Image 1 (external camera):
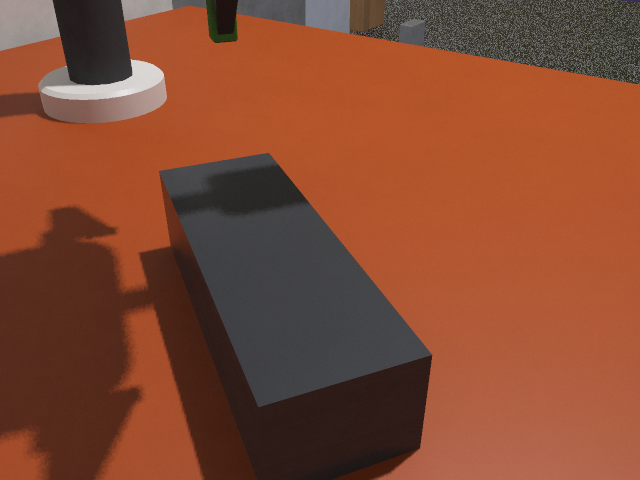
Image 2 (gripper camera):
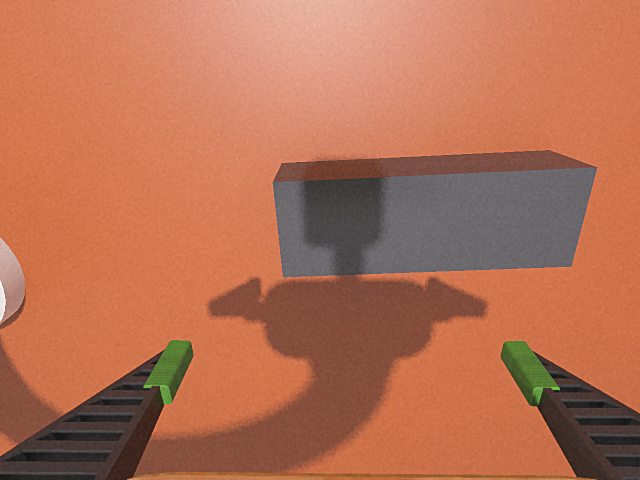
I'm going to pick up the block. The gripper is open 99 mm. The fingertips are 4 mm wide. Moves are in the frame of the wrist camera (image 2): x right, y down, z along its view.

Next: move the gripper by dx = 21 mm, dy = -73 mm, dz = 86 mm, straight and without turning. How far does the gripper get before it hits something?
About 80 mm

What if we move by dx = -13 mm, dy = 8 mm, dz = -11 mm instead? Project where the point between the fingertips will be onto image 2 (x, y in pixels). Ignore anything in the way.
[304, 388]

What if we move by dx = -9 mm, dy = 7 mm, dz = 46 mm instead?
[317, 334]

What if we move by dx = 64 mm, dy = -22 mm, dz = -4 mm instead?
[550, 281]

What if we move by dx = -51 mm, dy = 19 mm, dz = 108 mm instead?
[250, 327]
